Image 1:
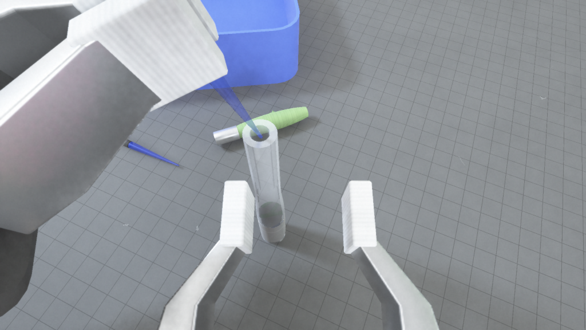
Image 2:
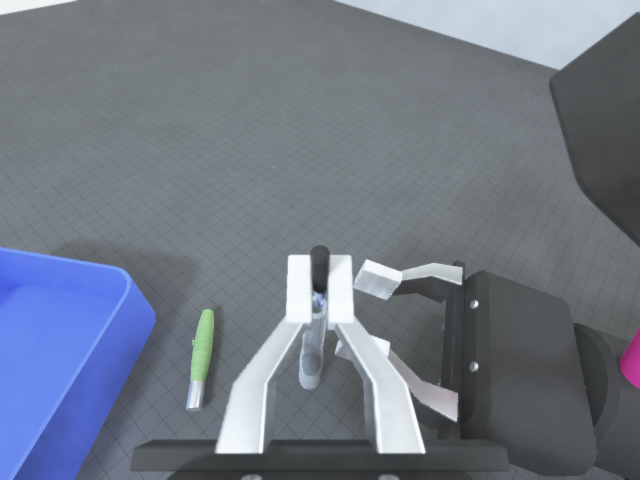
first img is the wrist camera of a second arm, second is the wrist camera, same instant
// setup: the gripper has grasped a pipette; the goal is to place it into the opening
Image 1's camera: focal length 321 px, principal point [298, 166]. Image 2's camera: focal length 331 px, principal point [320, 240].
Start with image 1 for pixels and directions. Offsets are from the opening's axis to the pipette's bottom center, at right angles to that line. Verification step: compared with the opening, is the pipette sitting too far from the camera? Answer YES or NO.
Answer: NO

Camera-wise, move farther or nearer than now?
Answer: Farther

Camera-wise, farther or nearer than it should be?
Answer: Nearer

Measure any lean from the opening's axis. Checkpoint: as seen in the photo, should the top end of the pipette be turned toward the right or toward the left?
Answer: right
